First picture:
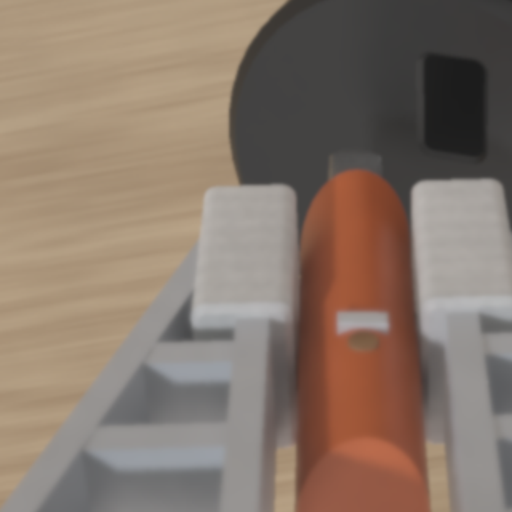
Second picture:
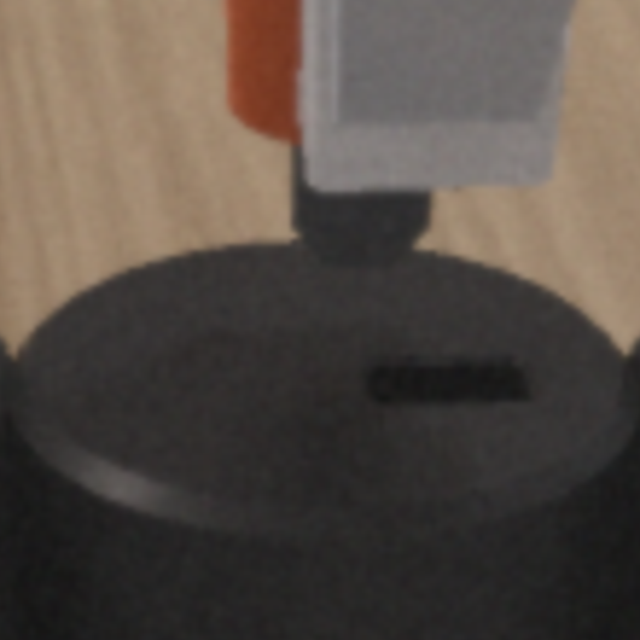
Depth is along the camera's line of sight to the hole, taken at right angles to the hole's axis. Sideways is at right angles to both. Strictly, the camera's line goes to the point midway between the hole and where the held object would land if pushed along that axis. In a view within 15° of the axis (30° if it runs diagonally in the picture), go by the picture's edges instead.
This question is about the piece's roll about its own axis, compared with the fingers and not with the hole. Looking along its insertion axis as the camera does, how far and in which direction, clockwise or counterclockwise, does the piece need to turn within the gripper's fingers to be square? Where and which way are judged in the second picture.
It needs to turn 2.9° counterclockwise in the fingers.
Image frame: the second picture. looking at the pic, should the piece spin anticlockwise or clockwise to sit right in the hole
anticlockwise
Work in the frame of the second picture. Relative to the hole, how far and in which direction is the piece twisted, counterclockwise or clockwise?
It's twisted 3.4° clockwise.
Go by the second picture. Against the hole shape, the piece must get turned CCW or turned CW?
CCW
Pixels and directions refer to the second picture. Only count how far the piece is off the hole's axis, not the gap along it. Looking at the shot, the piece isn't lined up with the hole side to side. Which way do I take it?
Right
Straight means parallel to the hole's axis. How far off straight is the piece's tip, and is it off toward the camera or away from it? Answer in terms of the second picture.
21.7°, away from the camera
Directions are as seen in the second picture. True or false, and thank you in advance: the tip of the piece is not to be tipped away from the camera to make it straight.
True
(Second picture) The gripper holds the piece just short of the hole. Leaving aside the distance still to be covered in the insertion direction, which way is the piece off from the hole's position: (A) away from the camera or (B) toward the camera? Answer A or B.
A
